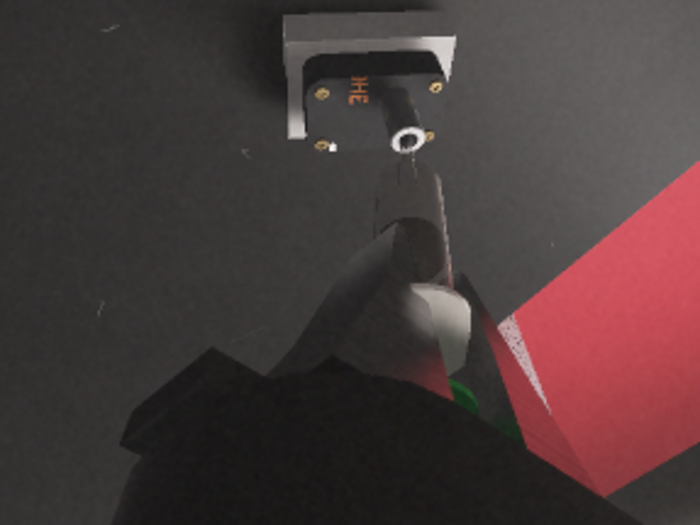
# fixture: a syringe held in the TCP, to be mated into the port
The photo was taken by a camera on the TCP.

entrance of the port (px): (408, 140)
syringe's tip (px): (406, 148)
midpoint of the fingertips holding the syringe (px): (410, 264)
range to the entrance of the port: 20.9 cm
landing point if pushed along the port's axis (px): (402, 137)
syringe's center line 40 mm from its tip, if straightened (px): (435, 243)

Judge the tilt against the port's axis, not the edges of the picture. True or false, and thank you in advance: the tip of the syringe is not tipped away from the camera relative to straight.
False

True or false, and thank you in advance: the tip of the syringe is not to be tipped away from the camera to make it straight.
True
